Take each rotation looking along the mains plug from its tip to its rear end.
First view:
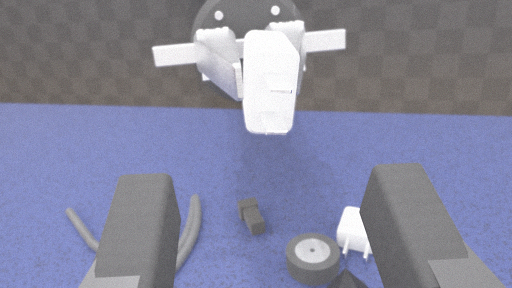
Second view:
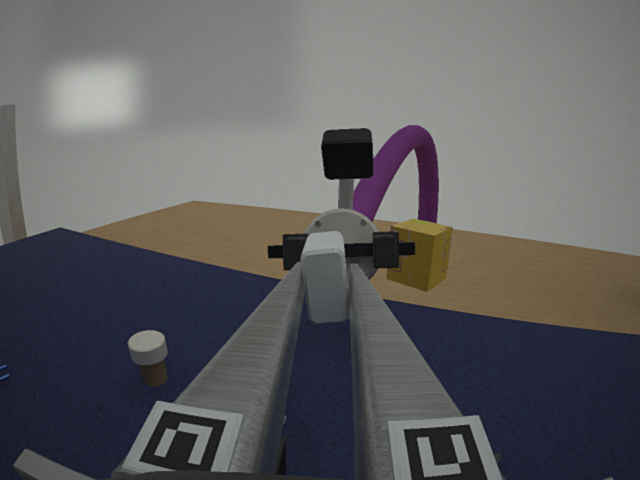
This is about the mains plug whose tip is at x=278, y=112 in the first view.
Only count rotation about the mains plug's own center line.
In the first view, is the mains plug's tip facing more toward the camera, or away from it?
Toward
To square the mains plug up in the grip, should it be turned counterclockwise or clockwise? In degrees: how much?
7.7 degrees counterclockwise
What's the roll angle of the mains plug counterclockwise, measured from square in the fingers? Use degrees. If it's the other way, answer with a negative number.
-7.7
